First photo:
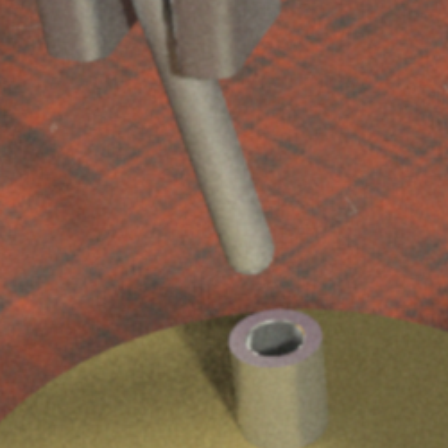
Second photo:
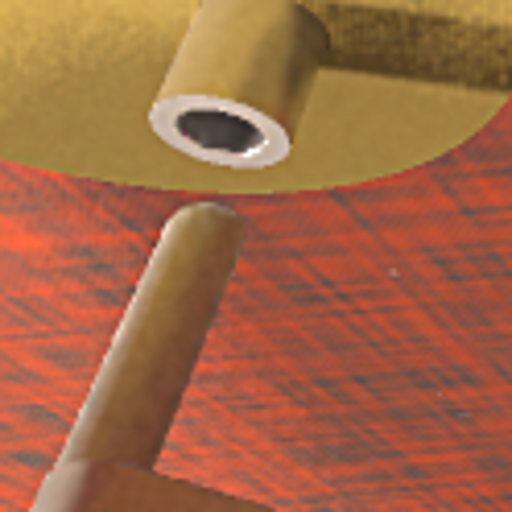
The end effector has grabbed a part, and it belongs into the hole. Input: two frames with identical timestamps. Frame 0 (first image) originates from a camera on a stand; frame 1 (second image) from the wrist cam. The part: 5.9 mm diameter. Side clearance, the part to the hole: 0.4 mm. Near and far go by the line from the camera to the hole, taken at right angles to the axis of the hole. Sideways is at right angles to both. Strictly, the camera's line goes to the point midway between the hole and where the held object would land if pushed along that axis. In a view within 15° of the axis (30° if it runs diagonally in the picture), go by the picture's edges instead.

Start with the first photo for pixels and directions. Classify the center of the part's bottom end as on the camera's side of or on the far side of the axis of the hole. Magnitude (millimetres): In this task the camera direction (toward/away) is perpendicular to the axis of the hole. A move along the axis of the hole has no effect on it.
2.0 mm to the far side
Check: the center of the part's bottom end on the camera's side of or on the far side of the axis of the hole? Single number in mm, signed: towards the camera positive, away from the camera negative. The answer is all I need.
-2.0
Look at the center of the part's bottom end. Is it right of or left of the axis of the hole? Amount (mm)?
1.4 mm left
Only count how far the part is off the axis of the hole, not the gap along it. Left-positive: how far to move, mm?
-1.4 mm
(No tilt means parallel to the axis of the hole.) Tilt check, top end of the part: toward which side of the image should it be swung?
Right
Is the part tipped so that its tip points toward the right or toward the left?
Its tip points toward the right.
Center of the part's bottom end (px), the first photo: [255, 268]
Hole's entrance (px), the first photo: [275, 338]
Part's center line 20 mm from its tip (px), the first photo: [207, 130]
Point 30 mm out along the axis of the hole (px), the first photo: [253, 124]
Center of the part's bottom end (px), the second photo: [215, 211]
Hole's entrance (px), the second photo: [221, 132]
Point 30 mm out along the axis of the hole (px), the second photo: [95, 430]
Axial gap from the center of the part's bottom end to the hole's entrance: 9.0 mm
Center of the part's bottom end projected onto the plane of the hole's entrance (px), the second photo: [248, 131]
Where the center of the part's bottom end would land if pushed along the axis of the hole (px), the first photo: [262, 329]
